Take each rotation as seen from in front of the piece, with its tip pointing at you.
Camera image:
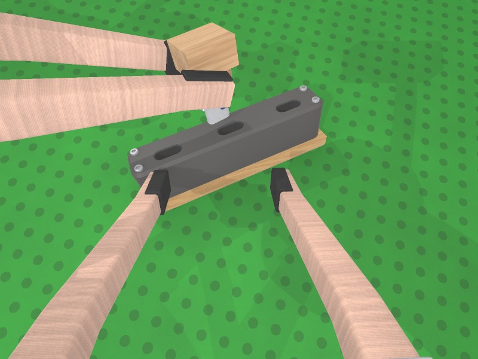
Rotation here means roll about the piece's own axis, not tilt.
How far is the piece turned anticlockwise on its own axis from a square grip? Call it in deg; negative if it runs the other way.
-10
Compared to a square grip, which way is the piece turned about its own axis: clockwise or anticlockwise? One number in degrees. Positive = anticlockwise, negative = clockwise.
-10
